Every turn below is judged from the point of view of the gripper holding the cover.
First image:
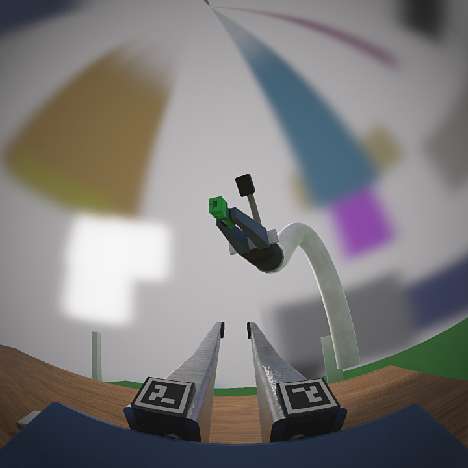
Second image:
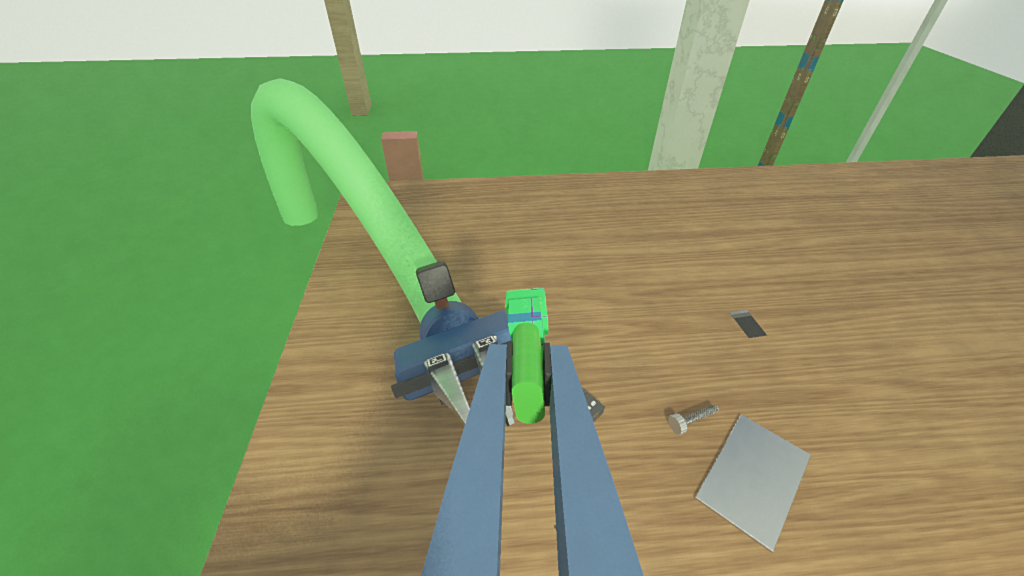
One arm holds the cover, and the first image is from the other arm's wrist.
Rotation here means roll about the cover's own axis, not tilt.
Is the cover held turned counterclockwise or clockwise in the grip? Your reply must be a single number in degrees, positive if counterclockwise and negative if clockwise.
8

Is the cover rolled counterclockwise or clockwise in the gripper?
Counterclockwise
